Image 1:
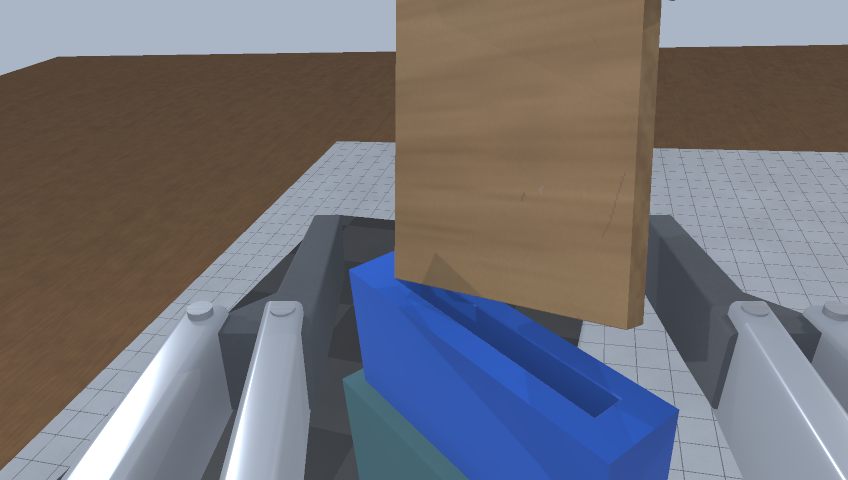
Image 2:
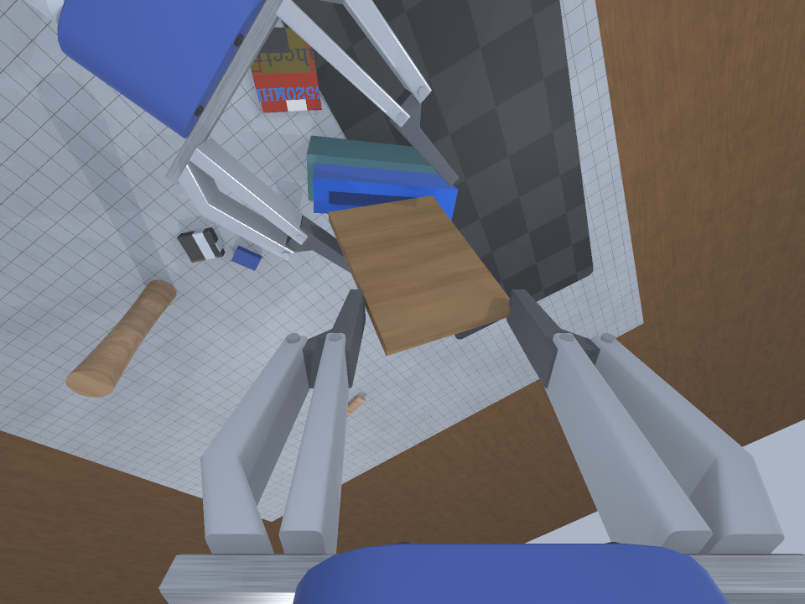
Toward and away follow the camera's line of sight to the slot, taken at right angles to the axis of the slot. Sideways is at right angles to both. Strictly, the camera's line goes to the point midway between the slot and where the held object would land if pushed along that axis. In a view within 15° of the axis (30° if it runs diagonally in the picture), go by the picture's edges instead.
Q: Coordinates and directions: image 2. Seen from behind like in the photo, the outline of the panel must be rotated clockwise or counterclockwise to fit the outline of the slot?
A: clockwise
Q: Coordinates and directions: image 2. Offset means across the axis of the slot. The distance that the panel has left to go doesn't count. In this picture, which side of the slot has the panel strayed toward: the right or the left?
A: It has strayed toward the left.
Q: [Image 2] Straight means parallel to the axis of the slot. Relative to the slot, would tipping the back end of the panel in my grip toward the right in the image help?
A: No
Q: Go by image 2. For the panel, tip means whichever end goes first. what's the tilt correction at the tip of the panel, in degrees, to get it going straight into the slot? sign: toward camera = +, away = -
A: -22°
